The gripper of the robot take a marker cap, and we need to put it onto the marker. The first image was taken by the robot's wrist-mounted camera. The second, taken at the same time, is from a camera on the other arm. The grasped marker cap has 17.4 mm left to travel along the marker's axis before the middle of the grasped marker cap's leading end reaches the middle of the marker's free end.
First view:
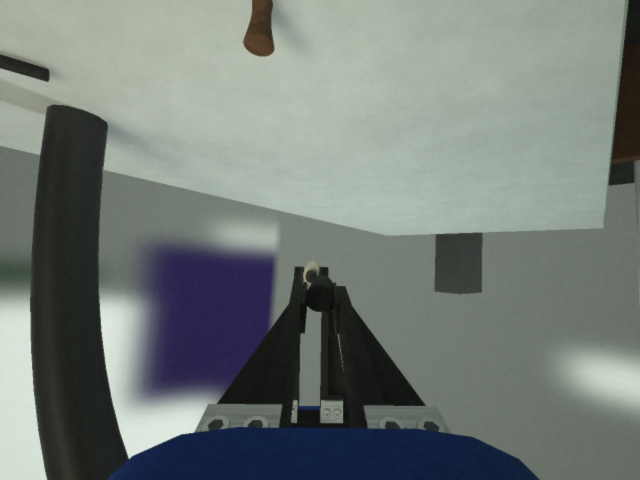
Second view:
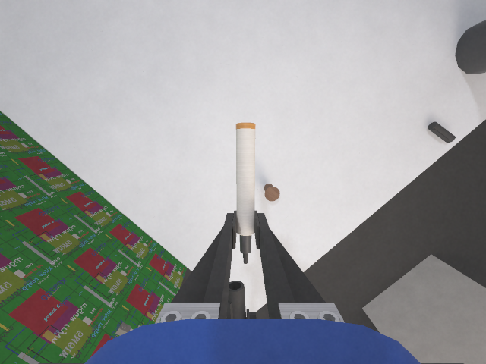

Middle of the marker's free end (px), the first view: (310, 279)
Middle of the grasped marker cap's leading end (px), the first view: (322, 285)
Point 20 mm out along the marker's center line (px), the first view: (309, 283)
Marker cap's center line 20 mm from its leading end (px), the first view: (320, 290)
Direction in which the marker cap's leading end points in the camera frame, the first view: [0.05, 0.00, 1.00]
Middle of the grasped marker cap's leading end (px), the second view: (235, 285)
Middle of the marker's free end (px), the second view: (245, 263)
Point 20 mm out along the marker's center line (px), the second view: (245, 287)
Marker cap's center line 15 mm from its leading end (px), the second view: (236, 303)
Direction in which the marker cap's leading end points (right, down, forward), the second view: [-0.06, -0.99, -0.13]
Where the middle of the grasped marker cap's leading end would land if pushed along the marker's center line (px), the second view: (235, 264)
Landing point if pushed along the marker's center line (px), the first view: (321, 281)
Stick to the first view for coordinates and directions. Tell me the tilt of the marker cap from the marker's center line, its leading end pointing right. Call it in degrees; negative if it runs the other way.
+3
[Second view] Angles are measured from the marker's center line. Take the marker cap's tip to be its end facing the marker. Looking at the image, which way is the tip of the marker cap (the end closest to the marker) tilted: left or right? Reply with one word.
left
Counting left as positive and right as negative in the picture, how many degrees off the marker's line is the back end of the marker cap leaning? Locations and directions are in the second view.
-3°
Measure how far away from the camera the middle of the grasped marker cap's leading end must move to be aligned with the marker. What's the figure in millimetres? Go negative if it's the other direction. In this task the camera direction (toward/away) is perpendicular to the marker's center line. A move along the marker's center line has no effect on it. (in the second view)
+1.4
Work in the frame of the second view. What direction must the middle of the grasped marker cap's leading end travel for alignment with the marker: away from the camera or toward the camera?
Away
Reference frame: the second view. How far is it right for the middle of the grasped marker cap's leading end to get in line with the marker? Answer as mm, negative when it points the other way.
+7.9
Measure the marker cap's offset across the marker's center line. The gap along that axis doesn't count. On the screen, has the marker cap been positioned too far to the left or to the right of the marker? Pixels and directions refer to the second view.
It has been positioned too far to the left.
